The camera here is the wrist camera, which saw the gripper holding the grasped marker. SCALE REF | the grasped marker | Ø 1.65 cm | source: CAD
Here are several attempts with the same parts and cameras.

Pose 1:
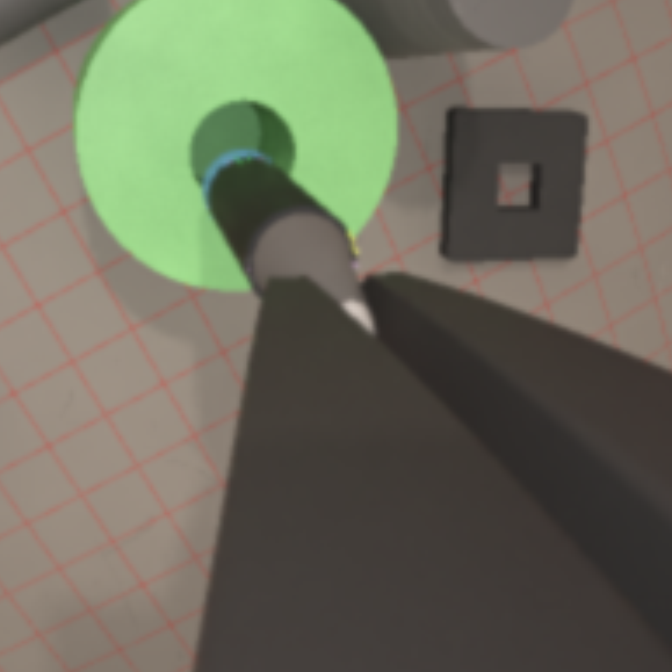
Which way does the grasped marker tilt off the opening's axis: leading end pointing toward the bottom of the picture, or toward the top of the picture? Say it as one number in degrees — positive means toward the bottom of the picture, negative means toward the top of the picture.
-0.1
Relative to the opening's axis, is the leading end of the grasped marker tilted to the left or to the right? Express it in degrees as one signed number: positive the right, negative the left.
2.7
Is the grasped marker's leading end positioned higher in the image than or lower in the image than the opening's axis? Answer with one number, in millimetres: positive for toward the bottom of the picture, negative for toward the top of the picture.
4.8

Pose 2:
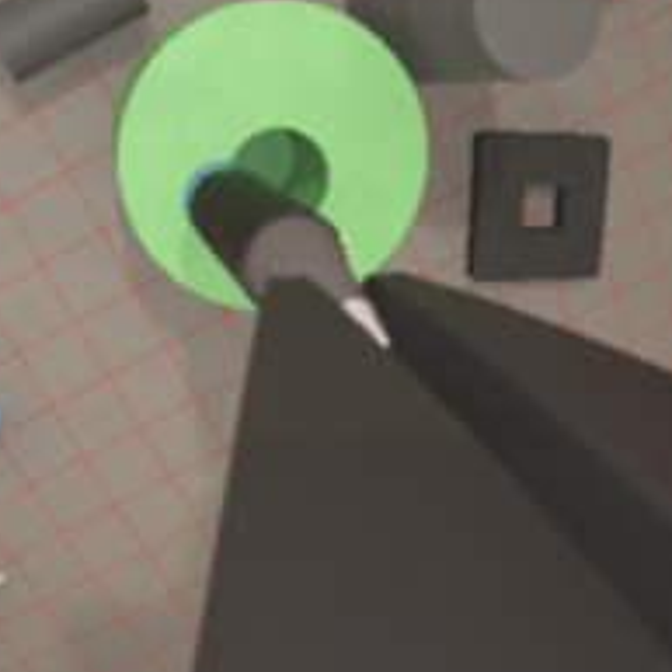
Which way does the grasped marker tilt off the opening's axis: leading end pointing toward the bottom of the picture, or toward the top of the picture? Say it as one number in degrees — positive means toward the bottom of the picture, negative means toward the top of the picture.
1.3
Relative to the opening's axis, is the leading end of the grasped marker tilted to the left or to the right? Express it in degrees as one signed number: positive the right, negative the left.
-1.7
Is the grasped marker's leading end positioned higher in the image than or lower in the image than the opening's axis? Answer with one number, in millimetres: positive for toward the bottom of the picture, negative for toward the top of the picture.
0.7

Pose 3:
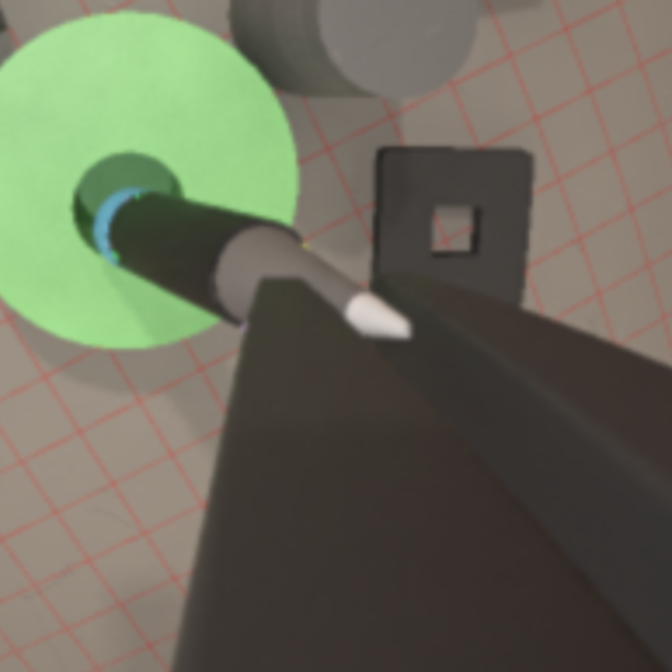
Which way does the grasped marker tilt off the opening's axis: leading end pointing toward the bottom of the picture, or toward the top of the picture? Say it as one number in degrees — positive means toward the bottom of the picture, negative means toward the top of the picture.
5.4
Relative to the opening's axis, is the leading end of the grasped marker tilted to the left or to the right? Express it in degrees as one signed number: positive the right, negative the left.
-16.4
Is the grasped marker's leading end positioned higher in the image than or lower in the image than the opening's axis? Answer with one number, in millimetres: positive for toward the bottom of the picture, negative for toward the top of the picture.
2.0

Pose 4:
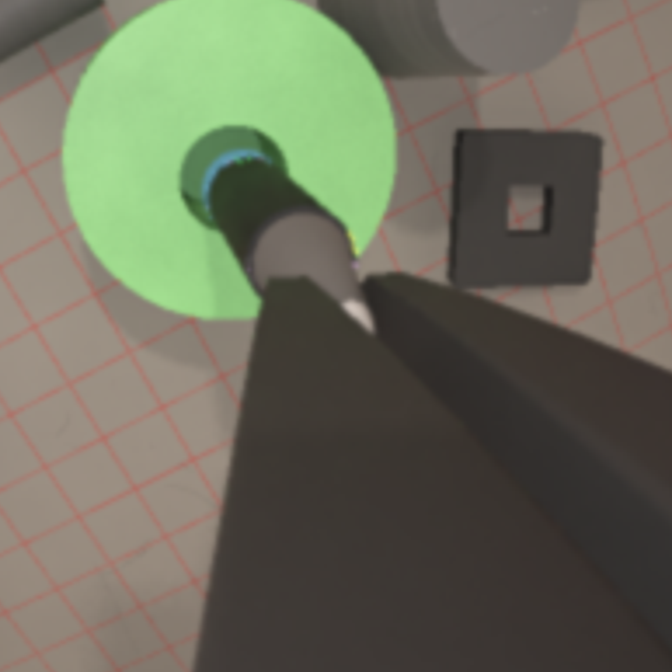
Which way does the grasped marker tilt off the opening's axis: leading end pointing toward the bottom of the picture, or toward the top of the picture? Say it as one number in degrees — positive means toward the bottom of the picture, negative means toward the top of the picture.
0.0
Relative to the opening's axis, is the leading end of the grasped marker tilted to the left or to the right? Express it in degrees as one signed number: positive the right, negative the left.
0.0
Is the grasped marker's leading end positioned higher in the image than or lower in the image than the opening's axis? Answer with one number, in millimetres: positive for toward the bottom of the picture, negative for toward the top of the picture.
0.0

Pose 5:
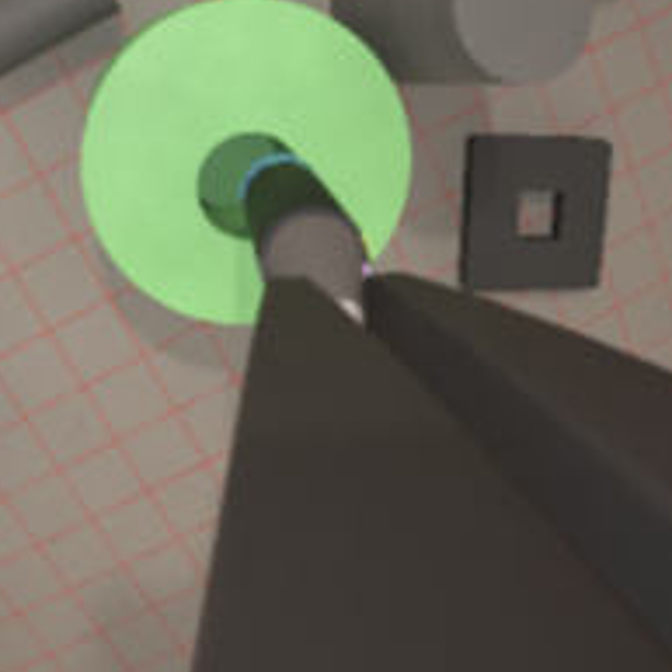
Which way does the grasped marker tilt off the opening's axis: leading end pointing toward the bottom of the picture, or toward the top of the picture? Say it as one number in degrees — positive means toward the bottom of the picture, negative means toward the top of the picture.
0.7
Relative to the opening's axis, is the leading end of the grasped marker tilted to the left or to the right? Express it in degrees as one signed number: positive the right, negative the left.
5.9
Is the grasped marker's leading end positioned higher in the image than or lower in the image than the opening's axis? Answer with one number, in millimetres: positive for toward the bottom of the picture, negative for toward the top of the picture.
-0.8

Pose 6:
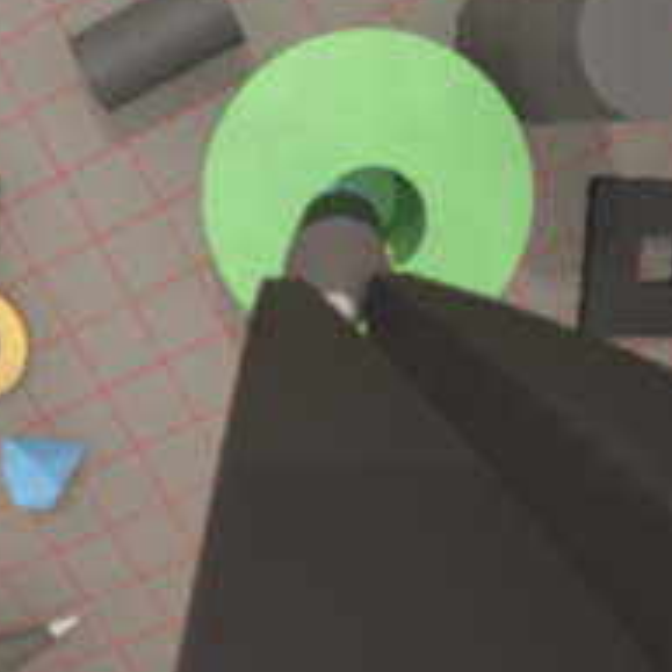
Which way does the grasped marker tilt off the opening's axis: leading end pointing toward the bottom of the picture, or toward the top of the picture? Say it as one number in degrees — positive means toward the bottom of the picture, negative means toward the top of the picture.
2.6
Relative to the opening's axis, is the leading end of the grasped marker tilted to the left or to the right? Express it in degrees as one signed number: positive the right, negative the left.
7.6
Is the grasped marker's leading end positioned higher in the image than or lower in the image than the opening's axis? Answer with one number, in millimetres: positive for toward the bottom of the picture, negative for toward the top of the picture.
-0.2

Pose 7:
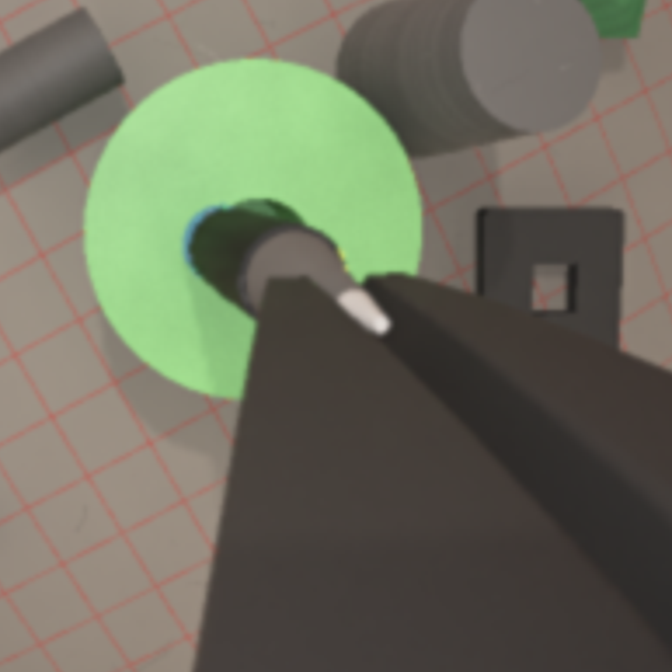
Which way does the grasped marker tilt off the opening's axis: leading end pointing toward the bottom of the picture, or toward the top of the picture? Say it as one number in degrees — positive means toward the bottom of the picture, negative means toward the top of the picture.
0.4
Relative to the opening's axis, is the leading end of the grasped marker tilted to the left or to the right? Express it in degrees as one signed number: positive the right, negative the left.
-3.4
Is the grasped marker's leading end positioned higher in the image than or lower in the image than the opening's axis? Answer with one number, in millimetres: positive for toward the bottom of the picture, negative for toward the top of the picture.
-2.6

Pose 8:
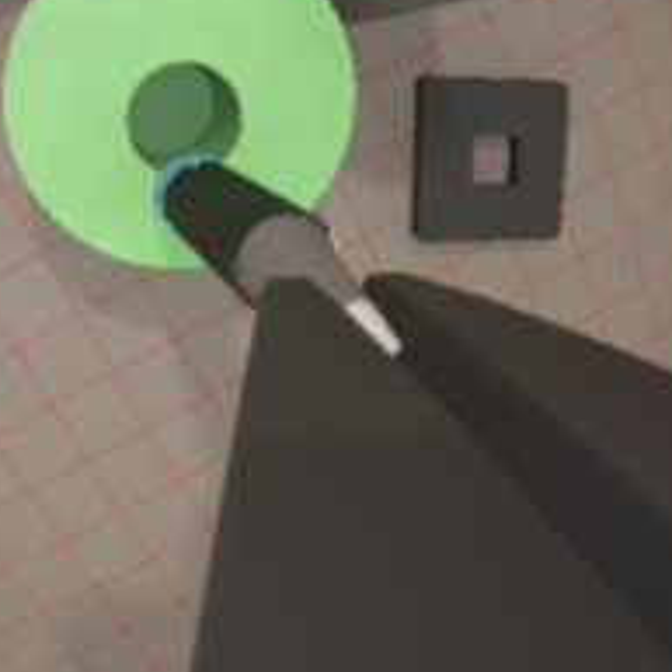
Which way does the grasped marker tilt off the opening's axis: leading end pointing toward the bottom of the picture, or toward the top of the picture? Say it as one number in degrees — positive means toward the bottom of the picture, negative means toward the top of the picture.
0.3
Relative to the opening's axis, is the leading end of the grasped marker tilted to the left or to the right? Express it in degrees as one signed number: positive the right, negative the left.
-5.0
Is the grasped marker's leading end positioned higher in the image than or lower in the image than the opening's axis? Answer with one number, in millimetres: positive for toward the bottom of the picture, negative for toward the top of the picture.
14.5
